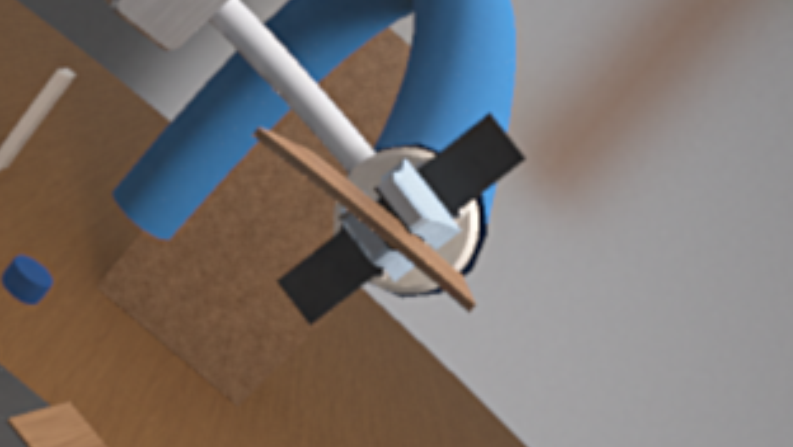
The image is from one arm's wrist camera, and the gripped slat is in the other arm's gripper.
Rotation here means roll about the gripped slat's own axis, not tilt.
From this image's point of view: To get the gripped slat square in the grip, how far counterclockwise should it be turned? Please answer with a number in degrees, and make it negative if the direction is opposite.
-13
